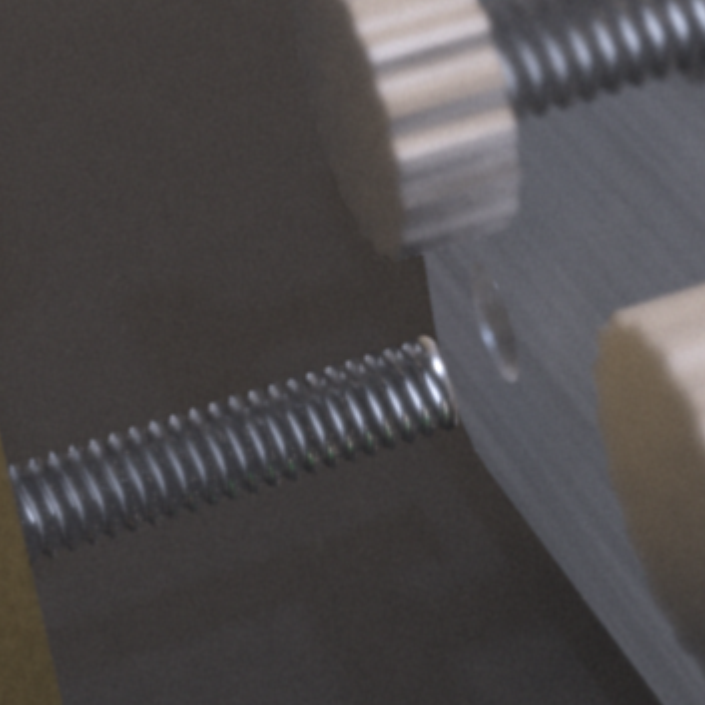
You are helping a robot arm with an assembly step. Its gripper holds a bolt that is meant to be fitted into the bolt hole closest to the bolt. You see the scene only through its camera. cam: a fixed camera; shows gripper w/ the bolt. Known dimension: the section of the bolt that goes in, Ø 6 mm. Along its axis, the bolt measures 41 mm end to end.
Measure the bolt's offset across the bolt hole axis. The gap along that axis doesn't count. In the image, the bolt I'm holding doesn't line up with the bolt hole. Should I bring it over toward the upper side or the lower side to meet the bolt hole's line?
upper
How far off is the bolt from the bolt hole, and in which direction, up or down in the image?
2 mm down
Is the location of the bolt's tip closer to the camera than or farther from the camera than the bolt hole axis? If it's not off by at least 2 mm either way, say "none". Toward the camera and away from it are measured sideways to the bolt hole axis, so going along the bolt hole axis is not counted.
none
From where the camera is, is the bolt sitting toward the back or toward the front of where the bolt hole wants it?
back
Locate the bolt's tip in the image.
(440, 381)
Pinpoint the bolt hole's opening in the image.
(494, 322)
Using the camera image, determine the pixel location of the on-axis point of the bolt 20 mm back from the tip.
(114, 485)
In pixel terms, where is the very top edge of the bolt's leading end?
(426, 335)
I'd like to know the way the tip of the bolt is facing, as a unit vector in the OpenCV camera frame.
[0.90, -0.28, 0.33]
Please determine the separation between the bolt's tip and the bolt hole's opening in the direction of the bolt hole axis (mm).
4 mm
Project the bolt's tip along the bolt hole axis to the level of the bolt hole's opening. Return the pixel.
(501, 362)
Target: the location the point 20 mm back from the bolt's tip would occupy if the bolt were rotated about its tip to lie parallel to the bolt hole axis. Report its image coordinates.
(114, 485)
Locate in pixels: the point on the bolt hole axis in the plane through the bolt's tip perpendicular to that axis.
(433, 341)
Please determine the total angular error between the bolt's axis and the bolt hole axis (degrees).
0°
